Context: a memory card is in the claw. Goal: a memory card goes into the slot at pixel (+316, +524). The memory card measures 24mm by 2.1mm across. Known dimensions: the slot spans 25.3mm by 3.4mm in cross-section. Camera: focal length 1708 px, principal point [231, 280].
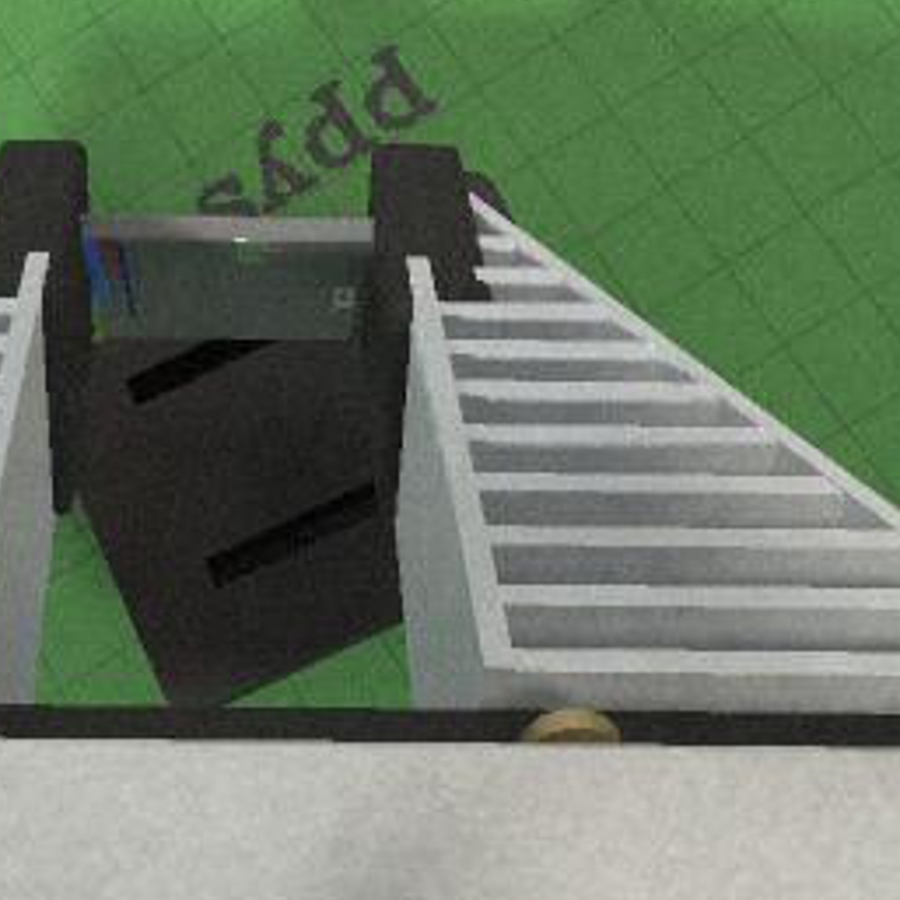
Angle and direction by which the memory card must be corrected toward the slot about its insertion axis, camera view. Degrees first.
25° counterclockwise
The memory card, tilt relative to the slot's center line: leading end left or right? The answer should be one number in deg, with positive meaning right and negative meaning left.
-6
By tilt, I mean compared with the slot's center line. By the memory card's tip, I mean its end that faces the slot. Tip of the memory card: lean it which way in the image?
Right
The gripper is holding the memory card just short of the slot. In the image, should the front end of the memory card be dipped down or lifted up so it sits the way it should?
up
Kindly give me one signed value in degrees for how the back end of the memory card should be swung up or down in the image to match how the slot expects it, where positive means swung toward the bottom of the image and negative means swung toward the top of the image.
+2°
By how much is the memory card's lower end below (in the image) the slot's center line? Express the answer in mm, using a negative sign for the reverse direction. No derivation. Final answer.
-17
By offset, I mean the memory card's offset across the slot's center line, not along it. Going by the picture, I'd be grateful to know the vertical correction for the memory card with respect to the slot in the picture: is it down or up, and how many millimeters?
Down, 17 mm
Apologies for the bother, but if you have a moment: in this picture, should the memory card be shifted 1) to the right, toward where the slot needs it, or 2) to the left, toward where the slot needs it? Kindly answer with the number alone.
1
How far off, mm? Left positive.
8 mm
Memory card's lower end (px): [227, 329]
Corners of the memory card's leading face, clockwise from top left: [106, 317], [347, 320], [347, 340], [105, 337]
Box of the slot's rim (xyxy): [203, 460, 430, 589]
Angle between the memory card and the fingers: 49 degrees
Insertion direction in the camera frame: [0.10, 0.24, 0.96]
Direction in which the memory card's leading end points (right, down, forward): [-0.01, 0.29, 0.96]
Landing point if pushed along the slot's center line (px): [245, 366]
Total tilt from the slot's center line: 7 degrees
